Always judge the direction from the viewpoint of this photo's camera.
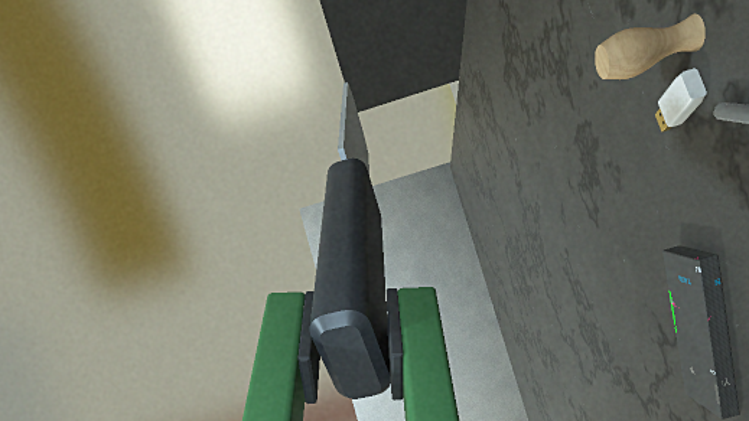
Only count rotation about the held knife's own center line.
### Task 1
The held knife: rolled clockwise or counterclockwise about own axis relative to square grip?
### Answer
counterclockwise
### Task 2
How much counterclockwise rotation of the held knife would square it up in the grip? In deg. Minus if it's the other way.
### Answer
-14
